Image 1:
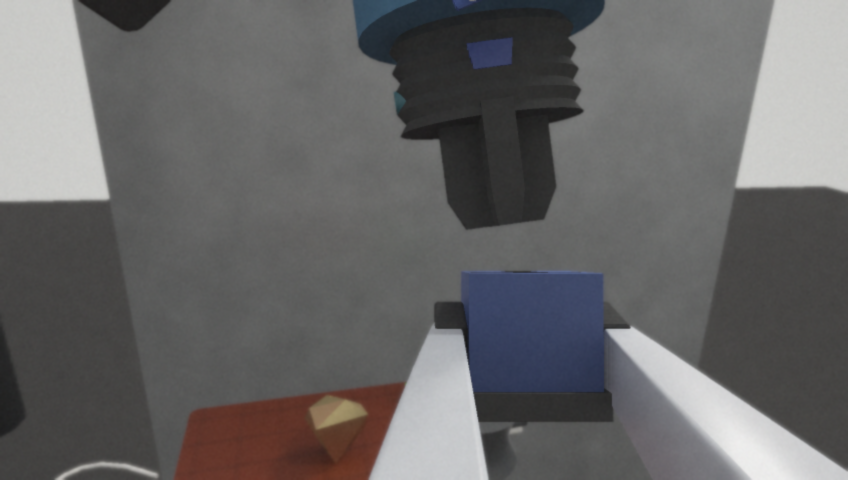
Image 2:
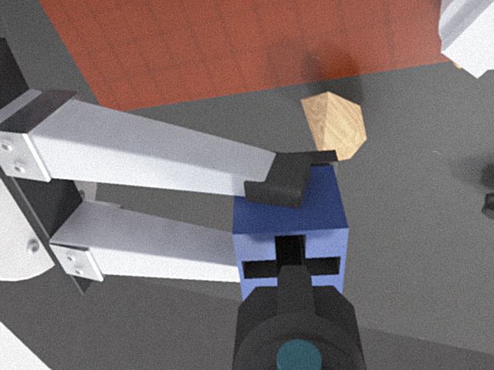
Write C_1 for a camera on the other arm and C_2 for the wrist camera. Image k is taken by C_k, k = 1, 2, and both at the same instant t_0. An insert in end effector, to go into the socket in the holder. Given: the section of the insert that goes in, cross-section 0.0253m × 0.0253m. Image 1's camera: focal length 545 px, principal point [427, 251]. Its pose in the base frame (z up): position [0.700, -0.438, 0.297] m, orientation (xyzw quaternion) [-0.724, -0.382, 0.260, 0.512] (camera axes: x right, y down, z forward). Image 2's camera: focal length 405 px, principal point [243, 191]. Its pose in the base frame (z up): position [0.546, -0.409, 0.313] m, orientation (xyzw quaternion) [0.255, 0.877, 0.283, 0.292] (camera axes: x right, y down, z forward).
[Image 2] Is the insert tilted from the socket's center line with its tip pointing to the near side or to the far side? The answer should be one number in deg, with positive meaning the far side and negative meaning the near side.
7.6
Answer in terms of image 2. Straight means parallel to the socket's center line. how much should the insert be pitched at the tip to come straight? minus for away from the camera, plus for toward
+7.6°
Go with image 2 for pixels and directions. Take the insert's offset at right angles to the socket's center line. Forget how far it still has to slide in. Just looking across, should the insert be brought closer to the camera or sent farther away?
farther away
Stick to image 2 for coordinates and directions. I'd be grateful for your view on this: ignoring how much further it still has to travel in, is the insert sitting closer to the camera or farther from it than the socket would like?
closer
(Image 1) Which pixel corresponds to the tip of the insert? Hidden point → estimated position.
[504, 224]
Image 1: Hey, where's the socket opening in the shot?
[524, 272]
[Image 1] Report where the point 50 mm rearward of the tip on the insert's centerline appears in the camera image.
[477, 15]
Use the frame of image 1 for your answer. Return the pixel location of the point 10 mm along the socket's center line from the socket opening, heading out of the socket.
[524, 230]
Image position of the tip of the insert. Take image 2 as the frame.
[294, 293]
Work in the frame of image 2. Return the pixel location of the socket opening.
[291, 268]
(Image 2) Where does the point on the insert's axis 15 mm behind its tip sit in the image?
[296, 347]
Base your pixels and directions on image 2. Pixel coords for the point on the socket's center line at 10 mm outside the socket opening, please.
[293, 299]
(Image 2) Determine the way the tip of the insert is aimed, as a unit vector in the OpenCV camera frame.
[0.07, -0.55, 0.83]
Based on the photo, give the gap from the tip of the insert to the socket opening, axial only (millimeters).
11.3 mm
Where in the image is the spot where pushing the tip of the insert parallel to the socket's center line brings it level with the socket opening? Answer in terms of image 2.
[290, 256]
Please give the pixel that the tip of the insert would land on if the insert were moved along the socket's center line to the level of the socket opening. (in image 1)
[504, 272]
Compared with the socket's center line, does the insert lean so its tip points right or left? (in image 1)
Right
